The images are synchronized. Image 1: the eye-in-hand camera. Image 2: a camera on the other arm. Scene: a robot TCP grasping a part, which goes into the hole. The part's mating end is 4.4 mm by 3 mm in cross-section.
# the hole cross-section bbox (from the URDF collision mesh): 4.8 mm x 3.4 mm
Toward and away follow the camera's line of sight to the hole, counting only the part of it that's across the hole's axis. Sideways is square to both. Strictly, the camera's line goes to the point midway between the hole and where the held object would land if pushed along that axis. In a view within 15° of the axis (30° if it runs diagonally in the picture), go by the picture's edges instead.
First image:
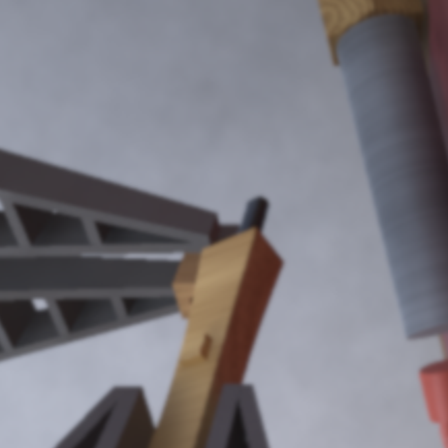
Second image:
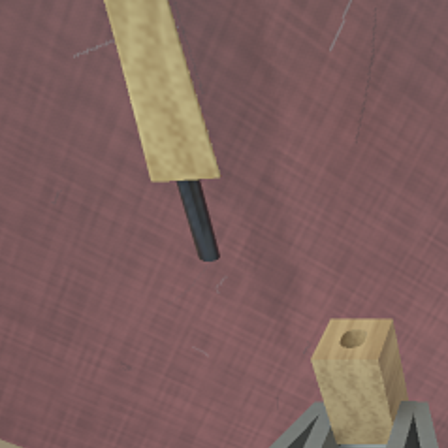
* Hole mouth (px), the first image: [201, 301]
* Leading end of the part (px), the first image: [258, 204]
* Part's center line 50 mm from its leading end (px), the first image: [194, 428]
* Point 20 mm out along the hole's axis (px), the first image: [180, 365]
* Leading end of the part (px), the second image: [209, 254]
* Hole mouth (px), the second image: [353, 338]
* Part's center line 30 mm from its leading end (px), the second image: [144, 26]
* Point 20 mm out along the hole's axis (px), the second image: [317, 192]
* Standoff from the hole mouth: 4.4 mm
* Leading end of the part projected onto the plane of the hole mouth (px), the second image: [219, 281]
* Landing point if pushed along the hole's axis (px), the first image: [261, 191]
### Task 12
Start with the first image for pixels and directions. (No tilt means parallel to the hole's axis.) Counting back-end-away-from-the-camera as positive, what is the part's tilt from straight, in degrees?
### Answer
8 degrees
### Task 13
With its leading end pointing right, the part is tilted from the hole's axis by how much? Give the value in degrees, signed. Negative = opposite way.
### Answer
0
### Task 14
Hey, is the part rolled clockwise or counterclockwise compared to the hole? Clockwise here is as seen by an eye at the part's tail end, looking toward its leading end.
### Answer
Counterclockwise
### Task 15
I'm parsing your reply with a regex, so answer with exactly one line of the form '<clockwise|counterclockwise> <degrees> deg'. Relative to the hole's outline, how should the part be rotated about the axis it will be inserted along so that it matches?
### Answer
clockwise 26 deg
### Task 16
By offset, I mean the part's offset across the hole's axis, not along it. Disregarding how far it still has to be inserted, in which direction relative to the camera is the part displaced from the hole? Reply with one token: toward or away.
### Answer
toward
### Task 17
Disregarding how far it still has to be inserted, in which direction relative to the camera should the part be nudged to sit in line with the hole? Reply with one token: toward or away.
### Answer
away
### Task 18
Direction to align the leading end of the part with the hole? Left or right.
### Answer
Left
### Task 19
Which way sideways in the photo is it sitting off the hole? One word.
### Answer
right
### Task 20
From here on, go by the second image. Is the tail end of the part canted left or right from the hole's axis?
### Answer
Right
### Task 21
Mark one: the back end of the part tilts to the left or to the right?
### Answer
right
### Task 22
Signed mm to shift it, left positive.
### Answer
-15.4 mm
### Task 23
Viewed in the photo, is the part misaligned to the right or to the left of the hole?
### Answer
Left
